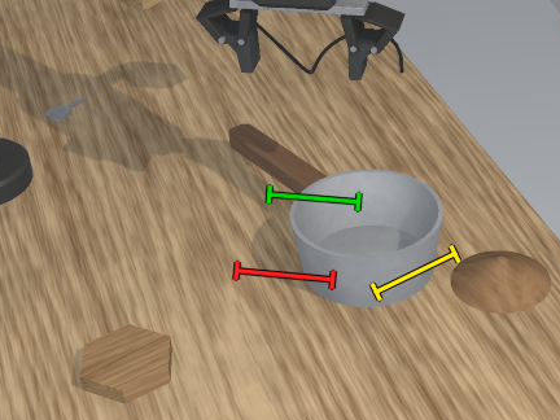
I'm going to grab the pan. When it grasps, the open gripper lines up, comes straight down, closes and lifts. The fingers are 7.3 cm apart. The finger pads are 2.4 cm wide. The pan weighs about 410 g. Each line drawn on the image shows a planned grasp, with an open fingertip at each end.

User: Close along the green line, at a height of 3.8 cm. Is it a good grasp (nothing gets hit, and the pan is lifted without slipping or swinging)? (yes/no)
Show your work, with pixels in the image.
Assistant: Open fingertips: (269, 194) and (358, 201)
Way in: clear.
The fingers overlap it by 1.4 cm from their tips.
Width at the pads: 1.8 cm
Once gripped, the pads press on it about 20° from head-on.
Weight: about 410 g
Center of mass: (360, 239), 5.0 cm horizontally from the middle of where it's gripped
That's more twist than the pads can resist.
Answer: no
